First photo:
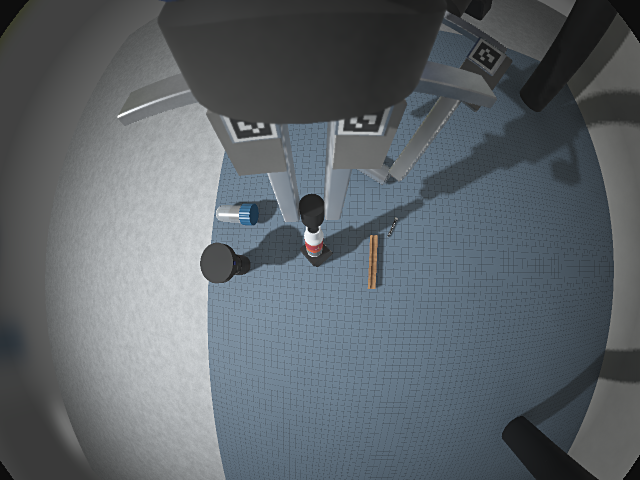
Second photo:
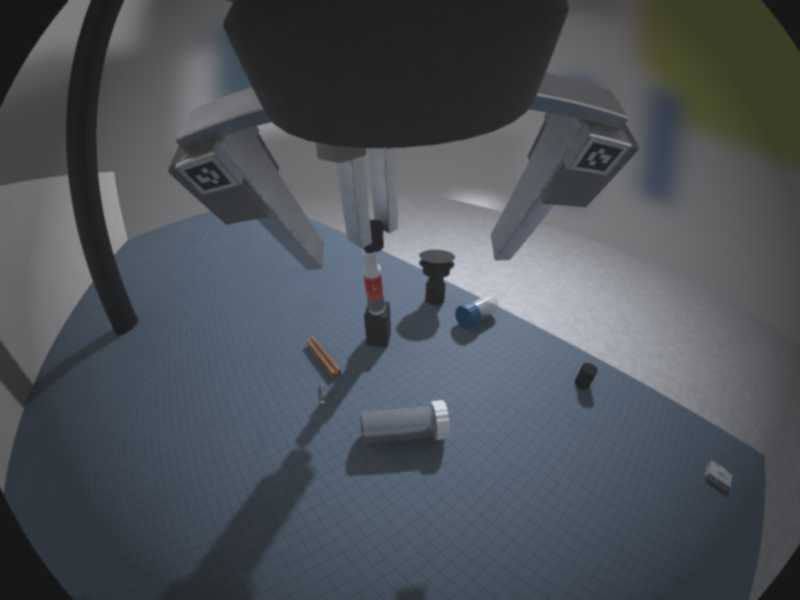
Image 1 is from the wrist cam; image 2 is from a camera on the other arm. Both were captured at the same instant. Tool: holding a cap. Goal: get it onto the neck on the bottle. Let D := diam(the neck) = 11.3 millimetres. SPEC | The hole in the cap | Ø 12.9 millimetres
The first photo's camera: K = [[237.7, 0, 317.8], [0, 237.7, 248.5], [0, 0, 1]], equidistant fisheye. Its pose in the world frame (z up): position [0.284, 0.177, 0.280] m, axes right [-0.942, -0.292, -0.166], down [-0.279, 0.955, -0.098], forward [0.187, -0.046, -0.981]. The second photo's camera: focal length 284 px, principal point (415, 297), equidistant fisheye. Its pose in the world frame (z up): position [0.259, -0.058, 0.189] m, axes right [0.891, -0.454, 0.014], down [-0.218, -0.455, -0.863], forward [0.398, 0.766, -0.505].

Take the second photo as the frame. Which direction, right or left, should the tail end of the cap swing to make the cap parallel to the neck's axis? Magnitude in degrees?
1° left
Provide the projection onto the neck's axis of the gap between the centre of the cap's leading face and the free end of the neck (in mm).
6.6
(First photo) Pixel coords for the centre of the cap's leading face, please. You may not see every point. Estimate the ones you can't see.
(312, 217)
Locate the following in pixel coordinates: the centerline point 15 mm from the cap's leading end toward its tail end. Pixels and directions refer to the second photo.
(372, 231)
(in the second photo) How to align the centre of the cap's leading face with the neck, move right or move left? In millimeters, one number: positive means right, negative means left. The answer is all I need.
-3.6
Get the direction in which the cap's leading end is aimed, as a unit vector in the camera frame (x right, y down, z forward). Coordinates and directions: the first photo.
[0.01, 0.28, 0.96]
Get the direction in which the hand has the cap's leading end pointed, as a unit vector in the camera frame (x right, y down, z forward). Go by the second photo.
[-0.03, 0.72, 0.69]
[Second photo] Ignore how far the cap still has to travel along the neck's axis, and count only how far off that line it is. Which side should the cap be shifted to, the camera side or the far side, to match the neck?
The far side, 4.4 mm.
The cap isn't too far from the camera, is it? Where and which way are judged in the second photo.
No, it isn't.
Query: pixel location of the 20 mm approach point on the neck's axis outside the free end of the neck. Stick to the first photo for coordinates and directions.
(312, 217)
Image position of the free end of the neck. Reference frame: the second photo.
(369, 251)
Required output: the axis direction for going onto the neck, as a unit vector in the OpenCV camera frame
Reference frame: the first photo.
[0.00, 0.25, 0.97]
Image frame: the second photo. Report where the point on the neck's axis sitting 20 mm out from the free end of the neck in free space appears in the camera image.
(367, 230)
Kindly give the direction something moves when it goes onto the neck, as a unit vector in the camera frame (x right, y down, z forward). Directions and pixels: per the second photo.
[0.00, 0.73, 0.68]
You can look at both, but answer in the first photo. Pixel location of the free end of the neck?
(313, 227)
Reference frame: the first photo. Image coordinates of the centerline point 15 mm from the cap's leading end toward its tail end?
(311, 208)
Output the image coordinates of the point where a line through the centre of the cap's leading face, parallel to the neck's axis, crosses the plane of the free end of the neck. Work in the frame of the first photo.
(312, 220)
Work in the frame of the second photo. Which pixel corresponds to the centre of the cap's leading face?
(373, 246)
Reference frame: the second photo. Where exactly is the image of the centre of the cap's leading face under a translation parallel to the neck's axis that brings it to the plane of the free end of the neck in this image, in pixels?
(374, 253)
